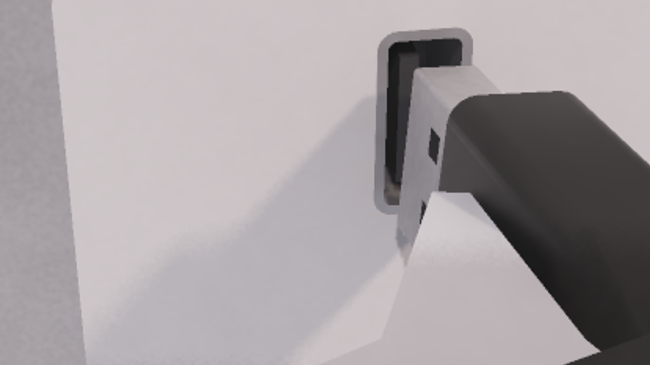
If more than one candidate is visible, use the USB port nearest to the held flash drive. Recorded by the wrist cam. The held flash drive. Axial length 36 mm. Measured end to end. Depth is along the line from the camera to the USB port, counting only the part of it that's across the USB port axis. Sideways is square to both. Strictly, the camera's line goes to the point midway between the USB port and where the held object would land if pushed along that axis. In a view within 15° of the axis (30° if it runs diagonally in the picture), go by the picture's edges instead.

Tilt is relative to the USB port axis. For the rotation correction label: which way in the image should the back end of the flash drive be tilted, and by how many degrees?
Left, 7°
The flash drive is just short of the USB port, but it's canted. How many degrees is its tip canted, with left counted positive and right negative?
+7°
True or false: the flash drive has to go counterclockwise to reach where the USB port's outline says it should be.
True.
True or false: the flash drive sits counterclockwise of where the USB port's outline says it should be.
False.
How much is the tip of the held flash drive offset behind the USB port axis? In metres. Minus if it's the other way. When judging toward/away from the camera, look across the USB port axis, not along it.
0.0009
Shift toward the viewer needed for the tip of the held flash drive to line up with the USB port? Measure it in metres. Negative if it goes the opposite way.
0.0009
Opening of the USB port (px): [421, 124]
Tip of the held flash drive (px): [435, 147]
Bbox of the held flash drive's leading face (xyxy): [395, 63, 477, 225]
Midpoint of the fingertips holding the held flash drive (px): [536, 287]
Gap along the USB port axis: 0.0023 m
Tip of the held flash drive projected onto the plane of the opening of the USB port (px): [428, 133]
